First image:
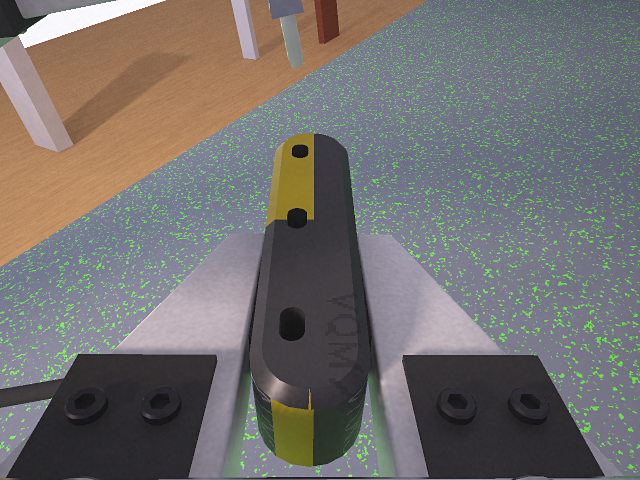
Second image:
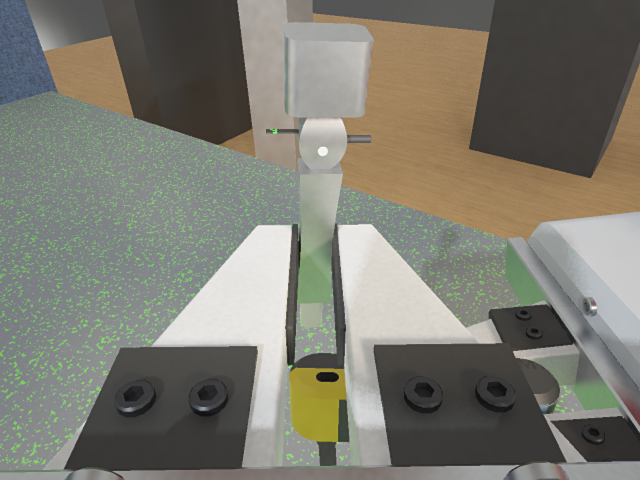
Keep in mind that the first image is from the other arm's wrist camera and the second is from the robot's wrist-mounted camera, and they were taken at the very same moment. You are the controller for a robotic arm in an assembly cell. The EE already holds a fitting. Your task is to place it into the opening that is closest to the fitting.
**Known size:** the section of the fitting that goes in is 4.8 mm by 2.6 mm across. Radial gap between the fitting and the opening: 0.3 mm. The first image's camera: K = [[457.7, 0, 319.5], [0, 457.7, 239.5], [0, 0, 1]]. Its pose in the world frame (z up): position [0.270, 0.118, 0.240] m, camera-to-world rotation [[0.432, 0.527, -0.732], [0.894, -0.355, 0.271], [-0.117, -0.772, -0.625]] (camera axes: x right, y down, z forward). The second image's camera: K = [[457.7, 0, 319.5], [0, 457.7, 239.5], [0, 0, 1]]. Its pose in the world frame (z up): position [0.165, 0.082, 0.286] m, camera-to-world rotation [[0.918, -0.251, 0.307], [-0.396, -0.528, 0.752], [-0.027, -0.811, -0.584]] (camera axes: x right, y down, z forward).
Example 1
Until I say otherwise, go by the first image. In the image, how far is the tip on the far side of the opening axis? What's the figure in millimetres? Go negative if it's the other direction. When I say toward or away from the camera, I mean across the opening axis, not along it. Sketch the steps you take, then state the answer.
The first image: tip at (296, 63), opening at (300, 151)
The second image: tip at (310, 324), opening at (327, 376)
Let g be the gap along the axis, d the offset away from the first image's camera, and s the offset to the right in the first image
s ≈ -0.4 mm
In the first image it looks 15.8 mm out along the axis: 0.87 g + 0.49 d = 15.8
In the second image it looks -3.8 mm across the axis (right is positive): -1.0 d - 0.02 s = -3.8
Solving: g = 16.0 mm, d = 3.8 mm
Final answer: 3.8
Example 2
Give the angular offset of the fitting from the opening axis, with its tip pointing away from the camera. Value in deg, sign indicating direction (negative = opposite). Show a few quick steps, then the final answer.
Tip at (296, 63)
10 mm back along its center line: (285, 6)
If it were straight, that would be at (295, 4)
The difference has a component of 0.8 px toward the camera
At about 1.51 px/mm, that's 0.8 / 1.51 = 0.5 mm
Its rear end leans asin(0.5 / 10) = 3° that way, so its tip points away from the camera
Final answer: 3
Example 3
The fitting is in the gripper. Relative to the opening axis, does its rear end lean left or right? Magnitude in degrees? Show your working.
Tip at (296, 63)
10 mm back along its center line: (285, 6)
If it were straight, that would be at (295, 4)
The difference has a component of 10.7 px left
At about 5.9 px/mm, that's 10.7 / 5.9 = 1.8 mm
Its rear end leans asin(1.8 / 10) = 10° that way, so its tip points right
Final answer: Left, 10 degrees
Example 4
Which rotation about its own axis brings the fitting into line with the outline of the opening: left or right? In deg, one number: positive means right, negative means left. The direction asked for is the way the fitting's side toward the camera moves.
-8
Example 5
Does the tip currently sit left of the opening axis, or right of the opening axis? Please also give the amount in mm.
Left, 0.4 mm
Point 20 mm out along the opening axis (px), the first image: (298, 47)
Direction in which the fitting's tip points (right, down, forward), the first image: [0.16, 0.71, 0.68]
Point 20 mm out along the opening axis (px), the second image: (328, 308)
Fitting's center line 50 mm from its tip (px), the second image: (323, 103)
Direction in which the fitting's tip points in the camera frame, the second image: [-0.05, 0.78, 0.62]
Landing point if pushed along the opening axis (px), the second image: (311, 378)
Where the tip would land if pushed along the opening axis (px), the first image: (297, 141)
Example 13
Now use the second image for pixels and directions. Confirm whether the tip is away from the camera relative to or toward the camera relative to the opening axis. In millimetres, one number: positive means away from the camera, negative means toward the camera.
-0.4
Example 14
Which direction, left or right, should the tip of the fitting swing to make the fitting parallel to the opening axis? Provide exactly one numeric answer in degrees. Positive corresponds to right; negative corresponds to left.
3
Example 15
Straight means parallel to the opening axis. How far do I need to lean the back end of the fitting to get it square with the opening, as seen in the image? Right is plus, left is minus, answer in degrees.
-3°
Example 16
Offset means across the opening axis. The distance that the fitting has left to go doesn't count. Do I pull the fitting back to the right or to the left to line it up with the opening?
right
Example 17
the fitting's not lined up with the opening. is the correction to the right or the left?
to the right
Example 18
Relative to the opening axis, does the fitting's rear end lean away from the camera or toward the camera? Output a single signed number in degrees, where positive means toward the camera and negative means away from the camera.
10
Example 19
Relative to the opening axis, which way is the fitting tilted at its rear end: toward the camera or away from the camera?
Toward
